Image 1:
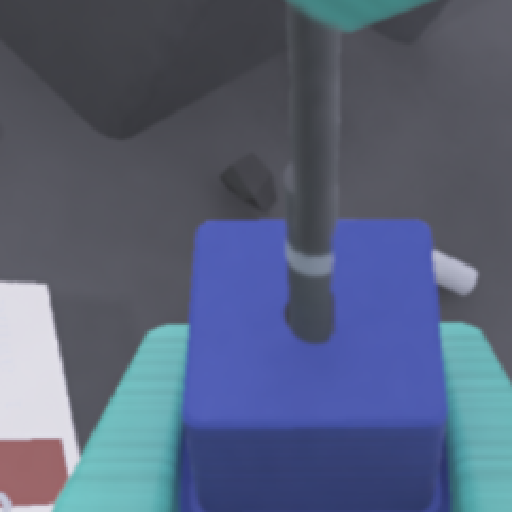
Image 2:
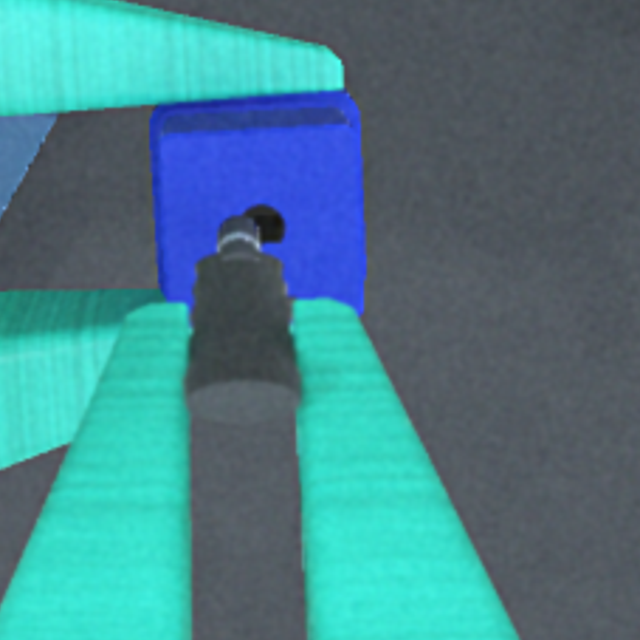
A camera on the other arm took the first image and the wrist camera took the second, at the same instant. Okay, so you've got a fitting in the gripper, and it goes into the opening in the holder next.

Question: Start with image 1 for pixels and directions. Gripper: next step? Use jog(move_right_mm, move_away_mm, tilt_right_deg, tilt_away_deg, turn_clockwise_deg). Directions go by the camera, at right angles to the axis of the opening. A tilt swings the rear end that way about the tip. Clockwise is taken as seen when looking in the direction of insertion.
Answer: jog(-0.1, 2.2, 0, 0, -2)

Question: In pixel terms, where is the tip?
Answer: (315,323)

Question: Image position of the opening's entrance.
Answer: (314,312)

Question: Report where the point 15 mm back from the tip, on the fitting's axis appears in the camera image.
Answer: (315,184)

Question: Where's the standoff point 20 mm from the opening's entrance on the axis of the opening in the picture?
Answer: (313,122)

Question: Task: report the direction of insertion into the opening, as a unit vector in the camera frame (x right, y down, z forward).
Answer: [0.00, 0.66, 0.75]

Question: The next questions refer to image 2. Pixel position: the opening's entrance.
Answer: (261,228)

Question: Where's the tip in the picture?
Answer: (238,235)

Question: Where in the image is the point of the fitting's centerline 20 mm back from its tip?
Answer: (239,288)

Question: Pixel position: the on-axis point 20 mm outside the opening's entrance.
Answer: (266,280)

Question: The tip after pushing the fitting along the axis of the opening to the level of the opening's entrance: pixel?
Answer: (238,230)

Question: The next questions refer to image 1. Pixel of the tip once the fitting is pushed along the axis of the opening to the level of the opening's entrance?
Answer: (315,337)
